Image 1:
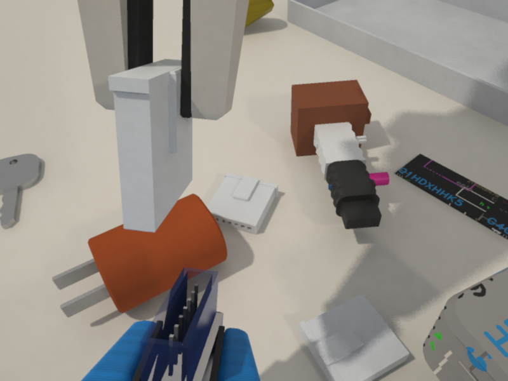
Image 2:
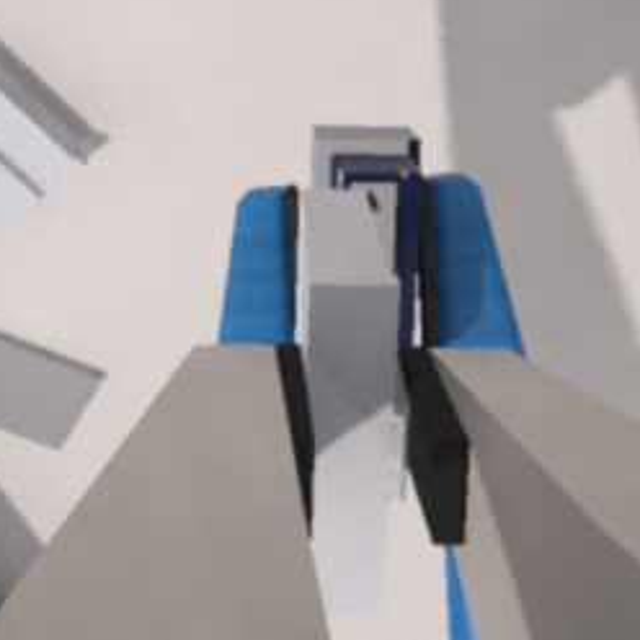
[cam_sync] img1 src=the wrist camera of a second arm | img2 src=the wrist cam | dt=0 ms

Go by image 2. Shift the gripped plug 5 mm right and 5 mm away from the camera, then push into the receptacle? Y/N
No. Tilt the gripped plug's back end 2.2° right and 5.5° toward the camera, pivoting on its leading end. Then make that move, and slide it straight in.

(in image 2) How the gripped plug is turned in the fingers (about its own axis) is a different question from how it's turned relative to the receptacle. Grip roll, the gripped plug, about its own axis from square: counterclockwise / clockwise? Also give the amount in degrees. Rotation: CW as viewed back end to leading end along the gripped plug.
0.0°
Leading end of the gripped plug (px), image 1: (162, 202)
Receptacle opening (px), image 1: (185, 301)
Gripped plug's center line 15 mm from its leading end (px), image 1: (160, 127)
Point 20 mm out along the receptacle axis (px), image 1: (188, 208)
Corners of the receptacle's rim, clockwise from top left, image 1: (187, 270), (212, 273), (182, 342), (149, 337)
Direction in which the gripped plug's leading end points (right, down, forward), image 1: [-0.06, 0.91, 0.40]
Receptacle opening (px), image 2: (375, 300)
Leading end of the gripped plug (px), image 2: (327, 319)
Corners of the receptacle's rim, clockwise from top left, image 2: (350, 183), (408, 184), (399, 413), (343, 412)
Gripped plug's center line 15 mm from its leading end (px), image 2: (338, 391)
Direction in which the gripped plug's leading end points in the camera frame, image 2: [0.06, -0.30, 0.95]
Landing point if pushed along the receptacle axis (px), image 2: (315, 266)
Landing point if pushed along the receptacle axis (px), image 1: (161, 288)

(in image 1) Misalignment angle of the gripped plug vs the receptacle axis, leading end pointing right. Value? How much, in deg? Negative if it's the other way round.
2.0
